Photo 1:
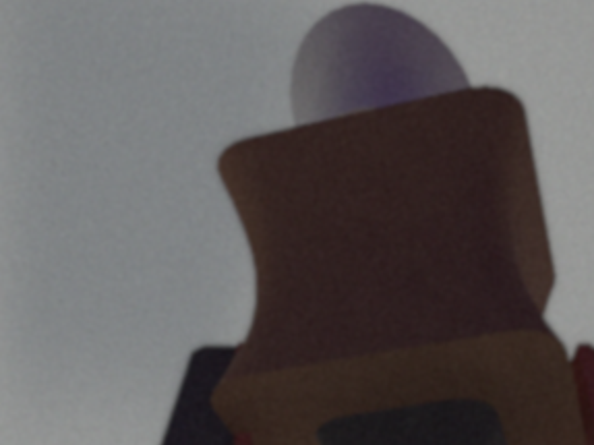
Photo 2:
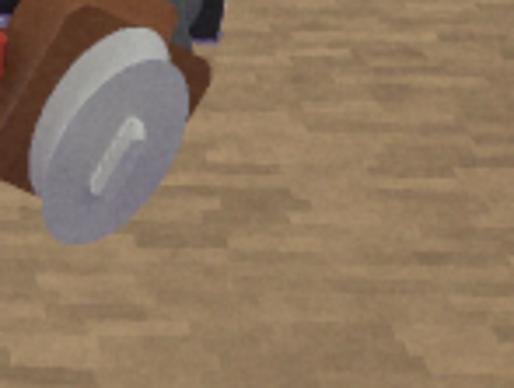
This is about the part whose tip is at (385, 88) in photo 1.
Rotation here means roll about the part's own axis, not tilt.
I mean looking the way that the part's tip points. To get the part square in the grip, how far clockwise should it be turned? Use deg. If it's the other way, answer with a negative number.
18
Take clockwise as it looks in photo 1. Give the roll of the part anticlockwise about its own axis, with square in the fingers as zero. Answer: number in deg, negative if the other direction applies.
18
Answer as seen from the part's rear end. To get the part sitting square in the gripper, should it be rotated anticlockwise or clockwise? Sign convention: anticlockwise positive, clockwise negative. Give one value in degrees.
-18
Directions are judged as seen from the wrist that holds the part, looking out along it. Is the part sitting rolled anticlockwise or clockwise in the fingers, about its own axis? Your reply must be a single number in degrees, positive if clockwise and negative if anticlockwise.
-18
